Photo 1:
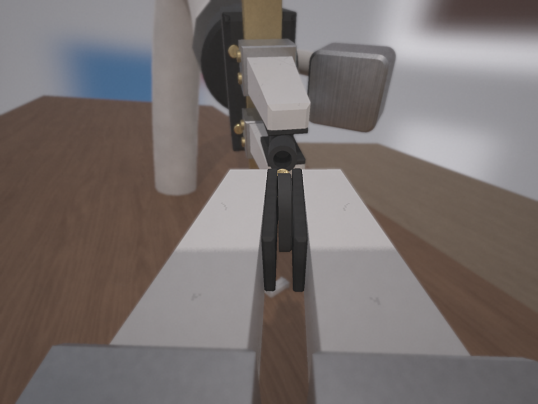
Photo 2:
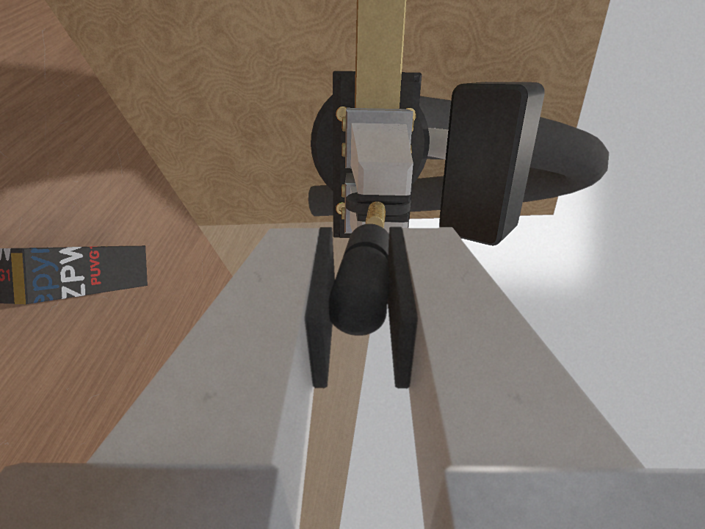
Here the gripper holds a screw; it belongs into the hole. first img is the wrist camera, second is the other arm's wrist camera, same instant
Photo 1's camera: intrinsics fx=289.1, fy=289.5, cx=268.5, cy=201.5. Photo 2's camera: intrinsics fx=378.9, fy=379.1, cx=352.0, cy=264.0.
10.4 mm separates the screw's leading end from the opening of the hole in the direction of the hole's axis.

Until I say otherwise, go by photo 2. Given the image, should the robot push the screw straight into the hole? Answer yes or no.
Yes. It's lined up and straight, so push it straight in.
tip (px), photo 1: (282, 176)
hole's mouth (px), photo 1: (282, 159)
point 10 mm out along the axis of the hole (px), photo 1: (283, 175)
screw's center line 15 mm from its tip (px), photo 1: (284, 211)
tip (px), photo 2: (374, 225)
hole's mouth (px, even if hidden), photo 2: (370, 244)
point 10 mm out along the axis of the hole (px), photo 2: (374, 225)
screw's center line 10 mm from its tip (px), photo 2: (376, 210)
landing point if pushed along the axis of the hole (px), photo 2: (370, 245)
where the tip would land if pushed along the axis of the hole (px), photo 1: (281, 159)
